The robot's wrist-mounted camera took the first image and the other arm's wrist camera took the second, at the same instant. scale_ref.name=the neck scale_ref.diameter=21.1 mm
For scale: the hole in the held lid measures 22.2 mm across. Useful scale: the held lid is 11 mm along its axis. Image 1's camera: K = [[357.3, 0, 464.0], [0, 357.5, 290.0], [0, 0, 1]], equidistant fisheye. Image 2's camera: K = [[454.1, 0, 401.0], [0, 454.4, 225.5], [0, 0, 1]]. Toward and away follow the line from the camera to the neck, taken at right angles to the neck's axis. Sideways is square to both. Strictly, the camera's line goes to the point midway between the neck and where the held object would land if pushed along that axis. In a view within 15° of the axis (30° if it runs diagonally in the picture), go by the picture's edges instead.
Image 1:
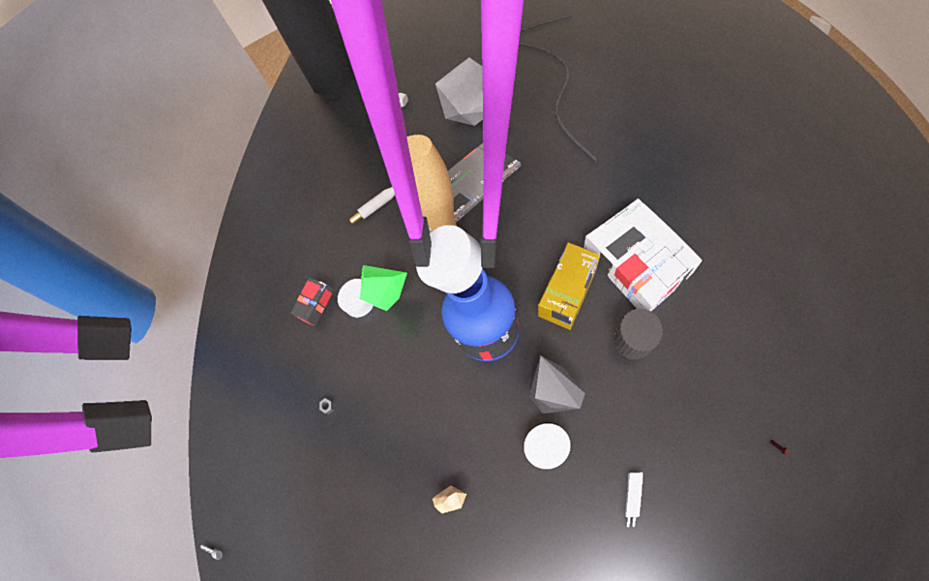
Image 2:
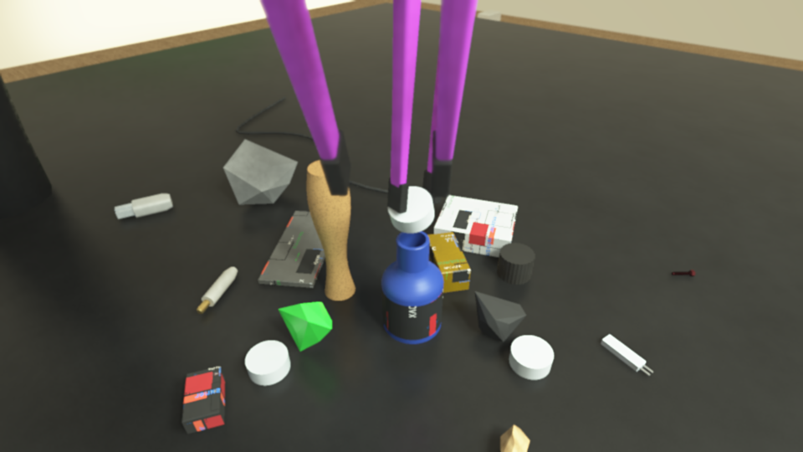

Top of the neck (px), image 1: [465, 281]
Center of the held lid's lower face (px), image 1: [456, 263]
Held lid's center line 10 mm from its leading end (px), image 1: [444, 256]
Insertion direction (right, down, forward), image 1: [0.20, 0.41, 0.89]
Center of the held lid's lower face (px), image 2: [412, 215]
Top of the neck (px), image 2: [412, 239]
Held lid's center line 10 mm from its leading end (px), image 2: [410, 205]
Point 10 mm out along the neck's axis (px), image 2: [412, 226]
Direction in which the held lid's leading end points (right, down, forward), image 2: [0.17, 0.57, 0.80]
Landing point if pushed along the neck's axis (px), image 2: [412, 239]
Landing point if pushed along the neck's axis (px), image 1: [464, 281]
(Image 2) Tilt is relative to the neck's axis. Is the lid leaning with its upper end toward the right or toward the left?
Its upper end is leaning toward the left.
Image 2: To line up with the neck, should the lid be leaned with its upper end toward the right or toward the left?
Its upper end should be leaned toward the right.
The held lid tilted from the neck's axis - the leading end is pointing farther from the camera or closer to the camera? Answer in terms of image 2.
Farther
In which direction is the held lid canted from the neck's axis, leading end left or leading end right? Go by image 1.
Right
